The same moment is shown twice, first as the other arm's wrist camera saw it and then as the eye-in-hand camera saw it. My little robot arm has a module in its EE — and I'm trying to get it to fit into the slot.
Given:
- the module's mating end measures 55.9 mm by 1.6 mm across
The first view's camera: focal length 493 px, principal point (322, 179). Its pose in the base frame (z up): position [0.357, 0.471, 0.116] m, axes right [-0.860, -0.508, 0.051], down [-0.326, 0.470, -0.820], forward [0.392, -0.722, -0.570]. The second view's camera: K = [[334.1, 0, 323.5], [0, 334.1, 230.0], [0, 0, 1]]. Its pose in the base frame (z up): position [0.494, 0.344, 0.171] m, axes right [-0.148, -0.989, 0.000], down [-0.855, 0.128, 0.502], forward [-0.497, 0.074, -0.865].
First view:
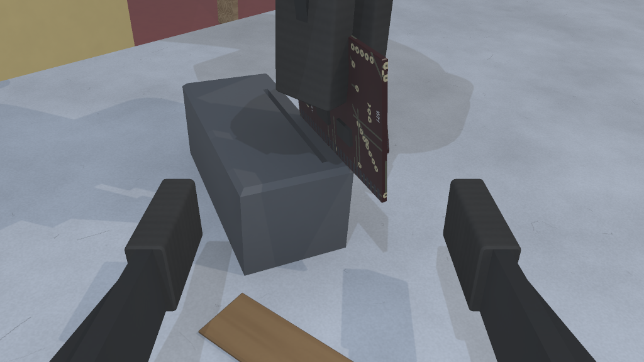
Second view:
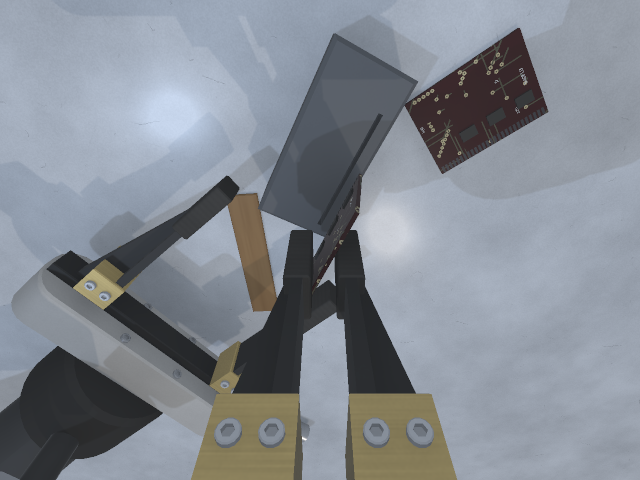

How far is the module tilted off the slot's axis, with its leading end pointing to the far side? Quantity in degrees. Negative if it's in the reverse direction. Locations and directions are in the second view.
4

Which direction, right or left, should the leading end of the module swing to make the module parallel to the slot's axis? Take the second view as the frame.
Left

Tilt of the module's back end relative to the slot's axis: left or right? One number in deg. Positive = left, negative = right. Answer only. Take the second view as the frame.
7

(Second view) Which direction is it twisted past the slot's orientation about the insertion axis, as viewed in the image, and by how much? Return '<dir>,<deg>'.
counterclockwise,2

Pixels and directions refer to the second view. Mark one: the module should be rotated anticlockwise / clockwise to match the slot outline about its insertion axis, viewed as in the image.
clockwise

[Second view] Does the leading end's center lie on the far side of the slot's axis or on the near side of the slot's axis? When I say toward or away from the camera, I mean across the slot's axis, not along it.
Far side

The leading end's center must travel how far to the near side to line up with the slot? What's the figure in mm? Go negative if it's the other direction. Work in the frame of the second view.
24.4

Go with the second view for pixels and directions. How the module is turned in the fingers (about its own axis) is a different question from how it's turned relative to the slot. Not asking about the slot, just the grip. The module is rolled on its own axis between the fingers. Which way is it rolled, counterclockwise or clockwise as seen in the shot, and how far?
Clockwise, 25°

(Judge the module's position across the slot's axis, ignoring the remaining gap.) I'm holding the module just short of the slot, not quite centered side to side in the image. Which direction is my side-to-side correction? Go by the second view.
Rightward.
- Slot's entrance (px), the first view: (291, 121)
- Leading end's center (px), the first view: (337, 153)
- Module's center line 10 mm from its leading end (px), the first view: (336, 126)
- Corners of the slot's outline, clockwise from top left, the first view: (263, 90), (268, 89), (327, 160), (321, 162)
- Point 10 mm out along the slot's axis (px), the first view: (292, 95)
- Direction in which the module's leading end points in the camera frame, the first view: [0.07, 0.78, 0.62]
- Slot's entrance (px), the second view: (347, 174)
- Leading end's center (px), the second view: (332, 224)
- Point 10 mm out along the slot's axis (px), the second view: (348, 182)
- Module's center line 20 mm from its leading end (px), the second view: (328, 245)
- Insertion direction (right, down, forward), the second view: [0.00, -0.50, 0.86]
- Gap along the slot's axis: 0.3 mm
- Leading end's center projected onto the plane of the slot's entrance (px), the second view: (332, 224)
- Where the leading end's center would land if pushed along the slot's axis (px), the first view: (337, 154)

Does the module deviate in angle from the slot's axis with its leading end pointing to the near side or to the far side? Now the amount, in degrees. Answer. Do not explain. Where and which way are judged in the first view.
3° to the far side

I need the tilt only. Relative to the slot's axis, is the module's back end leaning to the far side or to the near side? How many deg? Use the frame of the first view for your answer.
3° to the near side
